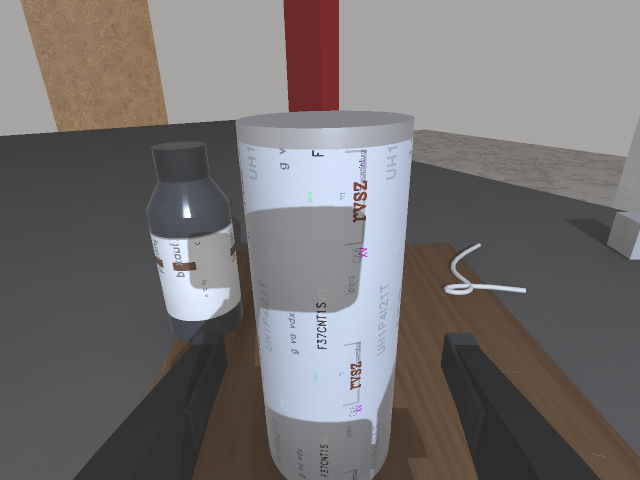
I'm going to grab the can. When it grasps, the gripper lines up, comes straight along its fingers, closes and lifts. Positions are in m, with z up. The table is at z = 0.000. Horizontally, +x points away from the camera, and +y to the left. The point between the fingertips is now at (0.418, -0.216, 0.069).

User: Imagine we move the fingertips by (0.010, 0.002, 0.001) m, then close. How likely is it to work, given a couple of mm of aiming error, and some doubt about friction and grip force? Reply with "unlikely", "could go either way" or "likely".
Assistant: unlikely
